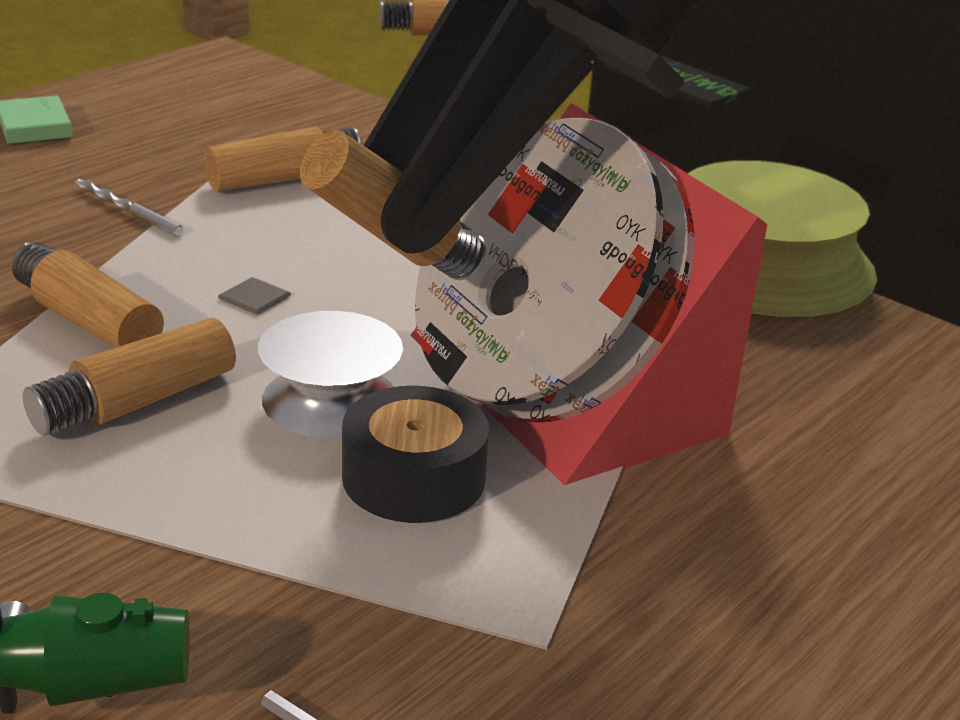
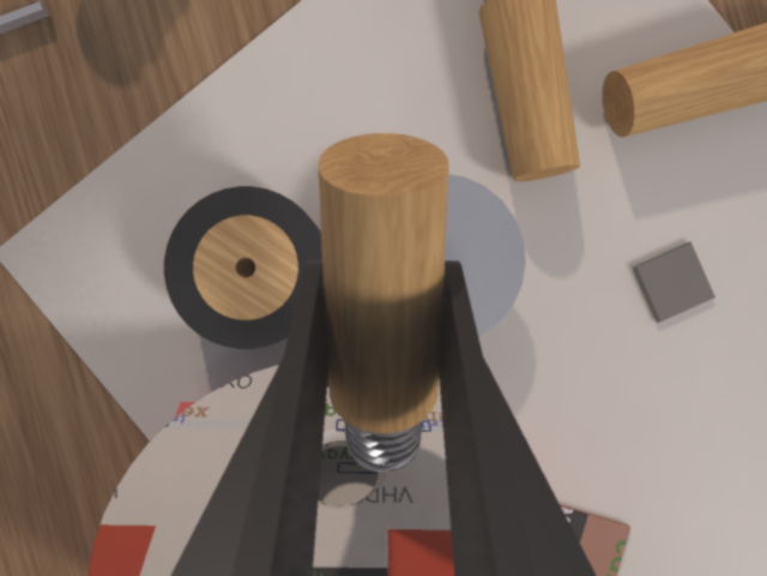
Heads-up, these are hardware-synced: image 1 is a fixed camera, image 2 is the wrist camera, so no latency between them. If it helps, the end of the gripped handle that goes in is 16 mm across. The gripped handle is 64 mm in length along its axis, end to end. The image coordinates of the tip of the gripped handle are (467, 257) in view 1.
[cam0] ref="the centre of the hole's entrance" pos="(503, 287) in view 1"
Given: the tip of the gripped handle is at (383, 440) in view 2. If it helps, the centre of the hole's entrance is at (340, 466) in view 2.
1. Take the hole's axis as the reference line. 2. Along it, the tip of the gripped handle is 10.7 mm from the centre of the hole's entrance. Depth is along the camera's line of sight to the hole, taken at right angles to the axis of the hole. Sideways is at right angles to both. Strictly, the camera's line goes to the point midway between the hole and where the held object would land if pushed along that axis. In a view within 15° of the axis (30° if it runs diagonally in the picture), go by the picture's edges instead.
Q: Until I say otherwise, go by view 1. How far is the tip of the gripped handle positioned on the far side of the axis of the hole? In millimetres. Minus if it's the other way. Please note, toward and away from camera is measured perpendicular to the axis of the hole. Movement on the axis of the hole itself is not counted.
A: 9.0

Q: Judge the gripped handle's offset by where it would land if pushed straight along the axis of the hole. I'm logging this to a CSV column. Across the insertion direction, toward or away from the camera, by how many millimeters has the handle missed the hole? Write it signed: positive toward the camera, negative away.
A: -9.0

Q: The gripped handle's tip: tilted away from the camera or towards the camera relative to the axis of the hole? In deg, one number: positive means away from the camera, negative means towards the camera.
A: 2

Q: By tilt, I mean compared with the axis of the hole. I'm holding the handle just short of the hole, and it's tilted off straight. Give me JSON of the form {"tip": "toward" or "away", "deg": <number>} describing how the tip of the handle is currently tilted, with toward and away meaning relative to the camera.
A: {"tip": "away", "deg": 2}

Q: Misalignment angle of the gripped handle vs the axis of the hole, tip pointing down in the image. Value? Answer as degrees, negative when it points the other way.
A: 3
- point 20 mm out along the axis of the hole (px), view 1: (460, 262)
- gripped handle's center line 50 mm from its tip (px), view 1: (358, 183)
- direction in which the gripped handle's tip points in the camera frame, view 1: [0.60, 0.36, 0.71]
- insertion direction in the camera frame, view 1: [0.65, 0.34, 0.68]
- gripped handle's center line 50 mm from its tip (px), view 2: (383, 245)
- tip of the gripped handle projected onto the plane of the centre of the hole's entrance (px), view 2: (382, 471)
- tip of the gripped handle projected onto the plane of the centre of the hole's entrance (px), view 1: (489, 271)
